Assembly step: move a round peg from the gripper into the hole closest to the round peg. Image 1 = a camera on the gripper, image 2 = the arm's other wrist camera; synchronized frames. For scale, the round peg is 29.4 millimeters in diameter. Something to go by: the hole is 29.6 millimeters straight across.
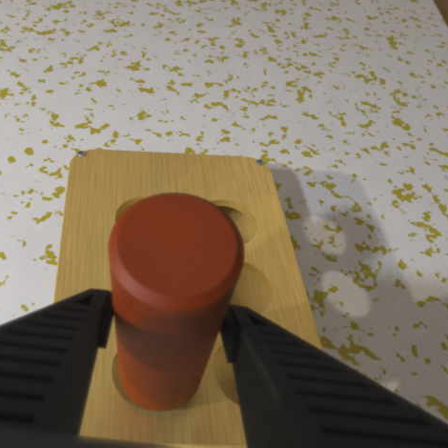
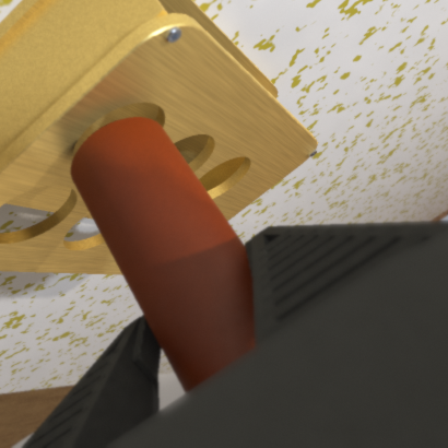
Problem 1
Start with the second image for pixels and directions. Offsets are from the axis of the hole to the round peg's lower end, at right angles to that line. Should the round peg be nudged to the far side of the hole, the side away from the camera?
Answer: Yes
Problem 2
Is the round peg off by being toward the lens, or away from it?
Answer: Toward the lens, 0.7 mm.
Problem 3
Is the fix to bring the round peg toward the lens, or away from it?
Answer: Away from the lens, 0.7 mm.
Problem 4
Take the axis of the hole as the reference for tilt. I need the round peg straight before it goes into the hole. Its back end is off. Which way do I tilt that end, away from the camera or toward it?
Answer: Away from the camera.
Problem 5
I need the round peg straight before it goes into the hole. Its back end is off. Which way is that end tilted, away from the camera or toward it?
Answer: Toward the camera.
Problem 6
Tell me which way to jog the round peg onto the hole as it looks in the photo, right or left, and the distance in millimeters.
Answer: Right, 2.9 millimeters
